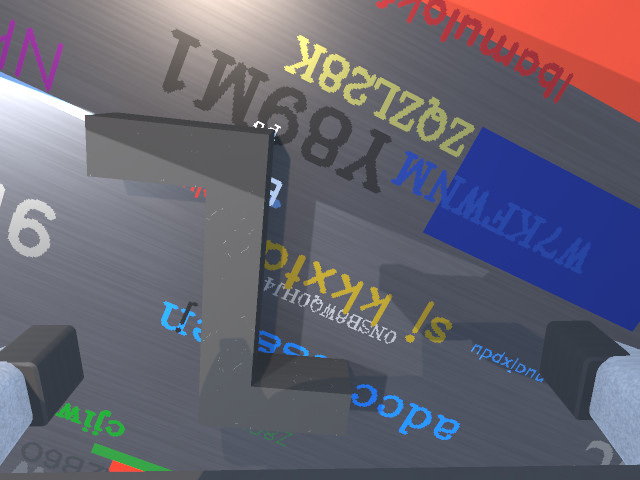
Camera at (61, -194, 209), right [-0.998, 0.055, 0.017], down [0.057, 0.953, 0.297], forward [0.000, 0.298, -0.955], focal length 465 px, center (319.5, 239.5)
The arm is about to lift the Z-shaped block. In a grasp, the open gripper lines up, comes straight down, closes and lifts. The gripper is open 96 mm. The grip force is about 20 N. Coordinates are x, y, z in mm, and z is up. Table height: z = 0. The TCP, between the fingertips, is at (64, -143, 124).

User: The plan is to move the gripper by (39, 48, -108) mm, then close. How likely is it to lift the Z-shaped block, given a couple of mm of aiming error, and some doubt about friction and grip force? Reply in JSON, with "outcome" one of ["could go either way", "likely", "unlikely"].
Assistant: {"outcome": "likely"}

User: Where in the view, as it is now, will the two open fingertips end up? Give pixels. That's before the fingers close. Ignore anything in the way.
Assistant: (128, 325) and (337, 323)

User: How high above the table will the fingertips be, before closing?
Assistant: 16 mm

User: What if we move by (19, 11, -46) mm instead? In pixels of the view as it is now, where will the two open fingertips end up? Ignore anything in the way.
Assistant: (96, 309) and (407, 306)

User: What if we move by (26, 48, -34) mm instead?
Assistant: (82, 436) and (393, 432)

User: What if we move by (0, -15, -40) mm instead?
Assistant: (137, 230) and (479, 229)
